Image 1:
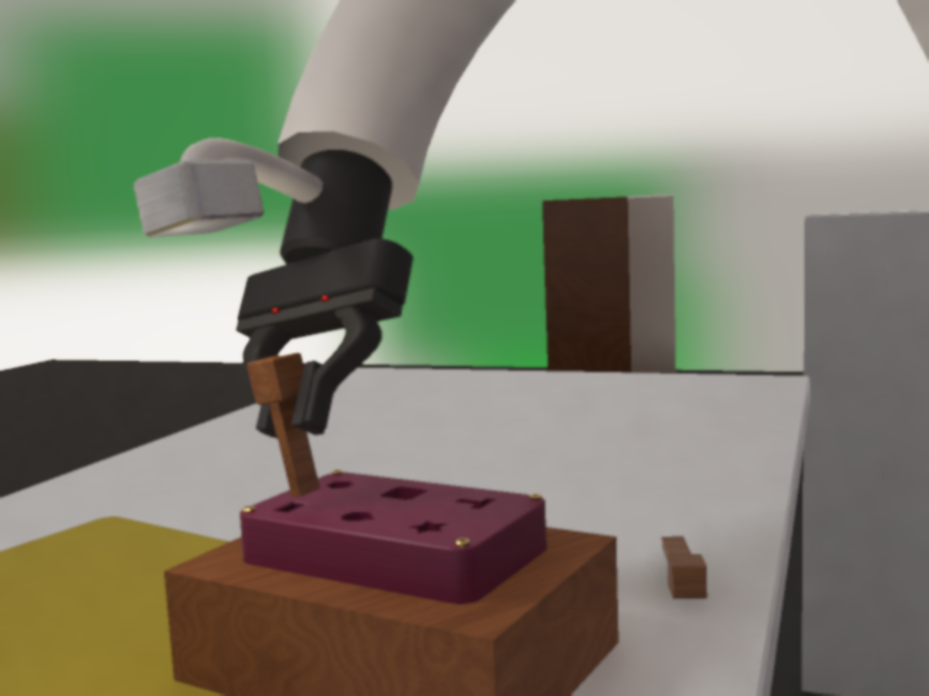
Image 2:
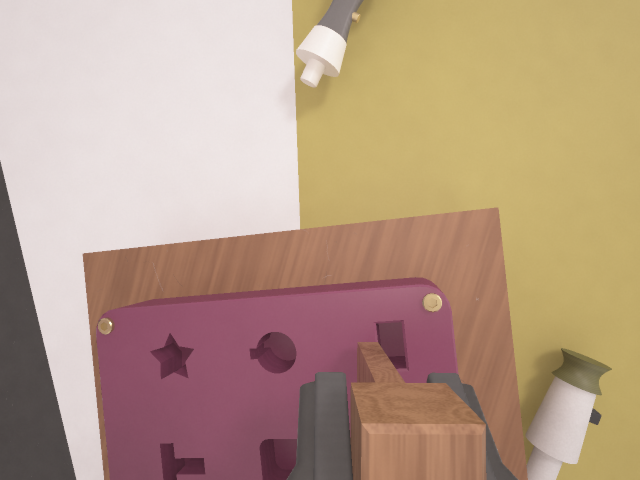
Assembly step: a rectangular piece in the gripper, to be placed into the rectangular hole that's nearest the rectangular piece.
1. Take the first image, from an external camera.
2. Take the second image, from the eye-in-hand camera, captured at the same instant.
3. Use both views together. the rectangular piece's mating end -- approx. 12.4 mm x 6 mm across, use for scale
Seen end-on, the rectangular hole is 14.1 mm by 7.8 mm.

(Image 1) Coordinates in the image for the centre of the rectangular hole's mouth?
x=290, y=506
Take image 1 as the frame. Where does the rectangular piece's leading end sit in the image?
x=306, y=493
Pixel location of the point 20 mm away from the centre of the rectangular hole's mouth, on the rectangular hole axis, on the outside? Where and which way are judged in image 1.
x=287, y=463
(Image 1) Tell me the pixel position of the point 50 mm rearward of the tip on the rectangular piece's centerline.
x=280, y=384
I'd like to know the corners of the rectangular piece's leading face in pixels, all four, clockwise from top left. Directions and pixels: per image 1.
x=291, y=497, x=311, y=489, x=320, y=488, x=300, y=496
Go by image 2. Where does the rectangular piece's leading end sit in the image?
x=367, y=363
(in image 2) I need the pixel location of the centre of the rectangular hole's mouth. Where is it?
x=391, y=346
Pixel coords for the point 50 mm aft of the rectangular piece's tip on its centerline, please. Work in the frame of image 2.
x=405, y=447
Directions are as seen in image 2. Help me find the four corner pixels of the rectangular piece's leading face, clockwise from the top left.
x=357, y=341, x=377, y=342, x=377, y=384, x=356, y=384
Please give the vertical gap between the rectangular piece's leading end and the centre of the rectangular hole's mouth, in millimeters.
6.3 mm
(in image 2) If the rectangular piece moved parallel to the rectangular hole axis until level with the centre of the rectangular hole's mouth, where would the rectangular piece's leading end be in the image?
x=368, y=357
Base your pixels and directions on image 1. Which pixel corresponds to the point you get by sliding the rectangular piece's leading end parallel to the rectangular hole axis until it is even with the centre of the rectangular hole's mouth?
x=307, y=506
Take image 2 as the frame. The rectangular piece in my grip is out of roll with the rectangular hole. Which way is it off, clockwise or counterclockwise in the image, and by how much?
Clockwise, by 6°.
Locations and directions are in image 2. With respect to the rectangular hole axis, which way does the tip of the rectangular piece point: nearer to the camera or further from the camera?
Further
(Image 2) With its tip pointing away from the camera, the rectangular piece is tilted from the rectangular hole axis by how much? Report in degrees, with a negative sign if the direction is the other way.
3
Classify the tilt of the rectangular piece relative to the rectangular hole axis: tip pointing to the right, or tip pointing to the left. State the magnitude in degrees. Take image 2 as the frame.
Left, 11°
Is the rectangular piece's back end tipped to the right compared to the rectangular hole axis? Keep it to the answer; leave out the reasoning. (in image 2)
Yes
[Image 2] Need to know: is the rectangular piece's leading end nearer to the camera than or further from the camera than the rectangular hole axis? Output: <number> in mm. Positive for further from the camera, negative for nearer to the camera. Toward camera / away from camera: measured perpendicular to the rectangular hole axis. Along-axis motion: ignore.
4.3
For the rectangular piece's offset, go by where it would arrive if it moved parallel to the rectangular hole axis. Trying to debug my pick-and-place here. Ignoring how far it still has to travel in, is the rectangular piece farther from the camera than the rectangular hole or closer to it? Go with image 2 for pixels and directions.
Farther
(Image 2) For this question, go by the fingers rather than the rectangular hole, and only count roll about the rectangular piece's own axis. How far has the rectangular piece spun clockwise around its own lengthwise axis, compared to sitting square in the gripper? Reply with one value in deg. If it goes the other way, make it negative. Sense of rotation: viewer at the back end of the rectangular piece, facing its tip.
0
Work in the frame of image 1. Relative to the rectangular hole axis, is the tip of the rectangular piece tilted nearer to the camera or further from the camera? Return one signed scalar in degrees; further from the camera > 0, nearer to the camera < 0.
-7
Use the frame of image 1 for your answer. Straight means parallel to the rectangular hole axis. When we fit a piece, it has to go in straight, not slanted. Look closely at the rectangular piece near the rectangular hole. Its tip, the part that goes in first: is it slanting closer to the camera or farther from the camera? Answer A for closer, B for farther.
A
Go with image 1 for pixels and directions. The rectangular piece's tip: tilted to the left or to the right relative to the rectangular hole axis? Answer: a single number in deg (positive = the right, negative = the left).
9
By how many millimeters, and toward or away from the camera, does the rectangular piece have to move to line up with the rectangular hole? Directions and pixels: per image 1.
2.5 mm away from the camera.
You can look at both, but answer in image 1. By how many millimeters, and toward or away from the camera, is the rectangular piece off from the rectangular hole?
2.5 mm toward the camera.
